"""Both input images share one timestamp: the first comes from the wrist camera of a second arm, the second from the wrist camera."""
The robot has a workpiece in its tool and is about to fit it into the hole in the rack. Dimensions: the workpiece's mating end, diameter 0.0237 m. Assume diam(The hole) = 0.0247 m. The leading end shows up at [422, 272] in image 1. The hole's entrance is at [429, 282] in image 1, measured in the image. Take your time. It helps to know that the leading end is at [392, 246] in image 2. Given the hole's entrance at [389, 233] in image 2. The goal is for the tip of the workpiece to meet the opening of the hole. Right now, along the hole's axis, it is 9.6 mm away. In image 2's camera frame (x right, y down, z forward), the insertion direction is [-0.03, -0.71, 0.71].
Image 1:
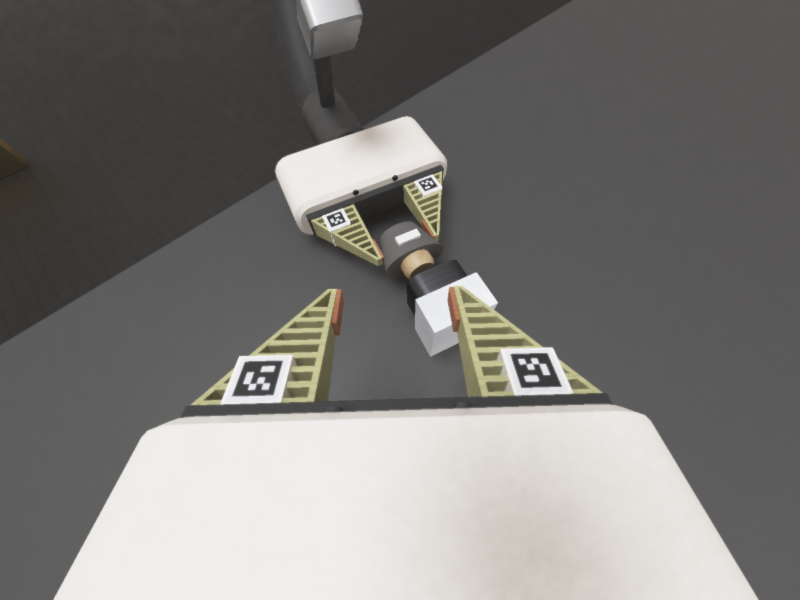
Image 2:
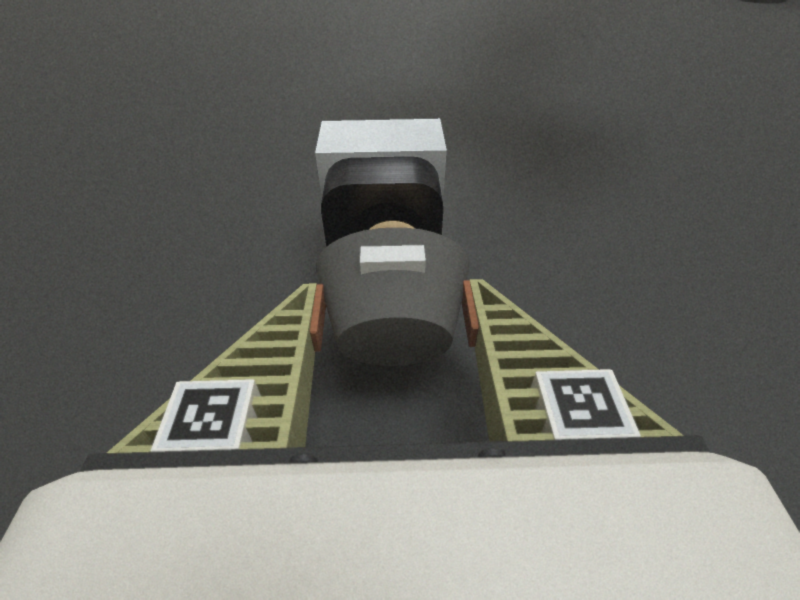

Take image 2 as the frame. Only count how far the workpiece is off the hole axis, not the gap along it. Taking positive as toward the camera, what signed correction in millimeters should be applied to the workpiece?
-1.8 mm
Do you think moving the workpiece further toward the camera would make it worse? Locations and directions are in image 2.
Yes
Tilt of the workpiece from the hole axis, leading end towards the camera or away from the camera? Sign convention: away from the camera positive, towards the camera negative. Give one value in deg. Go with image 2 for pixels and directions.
0
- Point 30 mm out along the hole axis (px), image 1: [410, 252]
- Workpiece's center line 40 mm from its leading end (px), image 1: [398, 232]
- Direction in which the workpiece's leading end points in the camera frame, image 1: [0.43, 0.80, -0.42]
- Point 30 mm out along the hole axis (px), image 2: [390, 294]
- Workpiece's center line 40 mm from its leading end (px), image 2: [394, 341]
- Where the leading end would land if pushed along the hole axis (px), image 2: [391, 228]
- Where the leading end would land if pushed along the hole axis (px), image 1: [428, 282]
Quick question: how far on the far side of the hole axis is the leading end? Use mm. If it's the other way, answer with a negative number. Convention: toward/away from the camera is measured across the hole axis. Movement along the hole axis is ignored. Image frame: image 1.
-2.0
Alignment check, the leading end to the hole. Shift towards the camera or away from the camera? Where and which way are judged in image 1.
Away
